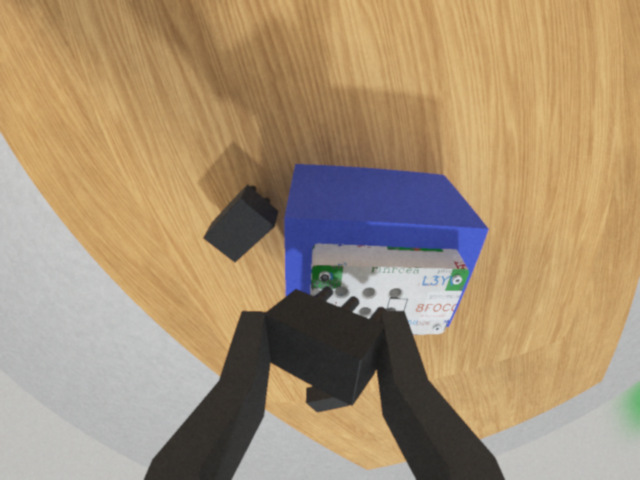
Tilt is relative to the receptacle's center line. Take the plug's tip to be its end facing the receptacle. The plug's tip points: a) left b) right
b
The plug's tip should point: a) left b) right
a
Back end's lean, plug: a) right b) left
b
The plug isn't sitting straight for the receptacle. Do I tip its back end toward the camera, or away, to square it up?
Away
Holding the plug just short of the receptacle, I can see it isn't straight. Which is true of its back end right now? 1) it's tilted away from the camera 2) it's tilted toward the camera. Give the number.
2
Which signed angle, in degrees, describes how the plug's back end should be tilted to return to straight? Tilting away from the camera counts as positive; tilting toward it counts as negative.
+14°
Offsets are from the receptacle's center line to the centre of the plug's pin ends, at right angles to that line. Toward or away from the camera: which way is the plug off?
Toward the camera
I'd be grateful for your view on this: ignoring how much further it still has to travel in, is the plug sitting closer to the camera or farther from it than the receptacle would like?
closer
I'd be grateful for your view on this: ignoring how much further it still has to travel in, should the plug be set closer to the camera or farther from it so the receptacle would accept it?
farther
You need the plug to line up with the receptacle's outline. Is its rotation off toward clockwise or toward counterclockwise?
It's off toward counterclockwise.
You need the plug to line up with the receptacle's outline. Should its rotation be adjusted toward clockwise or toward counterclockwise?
It should be adjusted toward clockwise.
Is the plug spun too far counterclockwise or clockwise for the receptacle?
Counterclockwise
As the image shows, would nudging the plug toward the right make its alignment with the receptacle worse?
No
